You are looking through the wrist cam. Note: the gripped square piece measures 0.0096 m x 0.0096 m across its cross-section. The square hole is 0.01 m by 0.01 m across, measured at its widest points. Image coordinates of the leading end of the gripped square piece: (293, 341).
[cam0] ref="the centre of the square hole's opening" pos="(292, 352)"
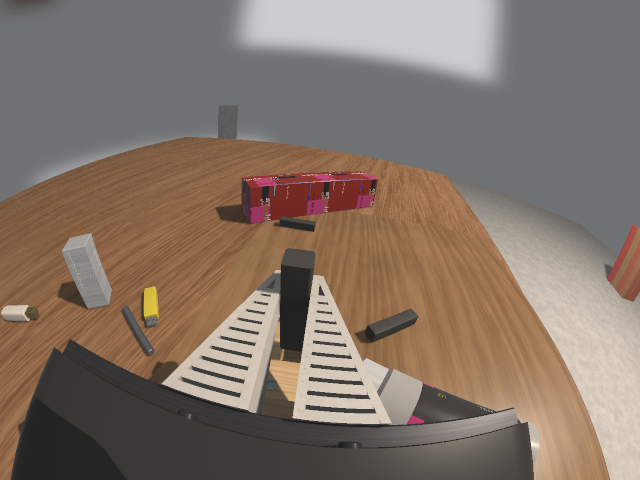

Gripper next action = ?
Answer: It's lined up and straight, so slide it straight in.
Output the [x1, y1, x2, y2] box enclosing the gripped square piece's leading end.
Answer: [279, 330, 306, 352]
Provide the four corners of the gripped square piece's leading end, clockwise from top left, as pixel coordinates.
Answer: (283, 330), (306, 333), (304, 352), (279, 348)
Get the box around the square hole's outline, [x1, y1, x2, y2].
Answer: [279, 341, 305, 363]
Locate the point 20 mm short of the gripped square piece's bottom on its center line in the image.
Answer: (295, 306)
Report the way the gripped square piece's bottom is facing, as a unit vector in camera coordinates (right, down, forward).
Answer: [-0.10, 0.87, 0.49]
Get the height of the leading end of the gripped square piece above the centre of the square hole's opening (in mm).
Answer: 8.0
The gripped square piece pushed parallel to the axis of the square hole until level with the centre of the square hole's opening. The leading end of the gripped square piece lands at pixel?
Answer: (292, 352)
